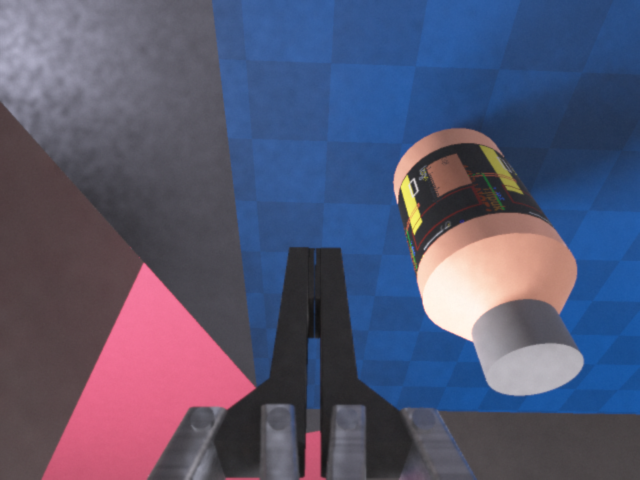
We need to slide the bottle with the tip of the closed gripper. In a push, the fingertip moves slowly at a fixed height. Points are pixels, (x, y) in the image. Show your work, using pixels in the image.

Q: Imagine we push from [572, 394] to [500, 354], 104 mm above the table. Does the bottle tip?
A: Center of mass: [473, 236]
The push is 104 mm up, and the edge of the base is 27 mm past the center of mass.
Tipping takes table friction over about 0.3, and most tables have more.
Answer: Yes.
